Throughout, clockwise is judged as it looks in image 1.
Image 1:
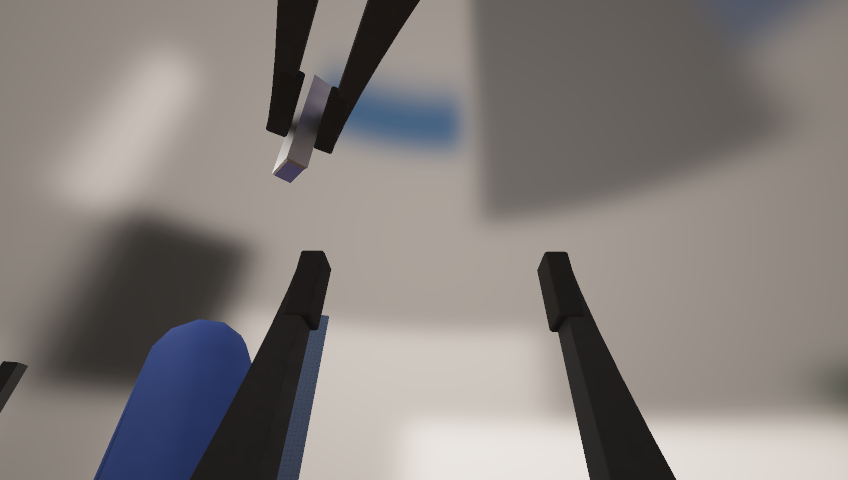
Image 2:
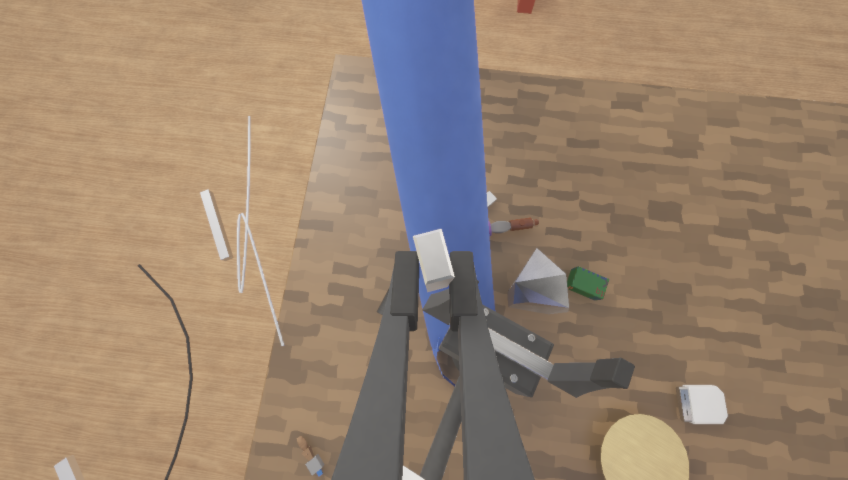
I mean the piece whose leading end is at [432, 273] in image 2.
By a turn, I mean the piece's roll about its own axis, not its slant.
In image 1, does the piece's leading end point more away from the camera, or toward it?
toward

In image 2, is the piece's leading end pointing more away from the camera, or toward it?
away

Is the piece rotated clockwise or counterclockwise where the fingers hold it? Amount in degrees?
15 degrees clockwise
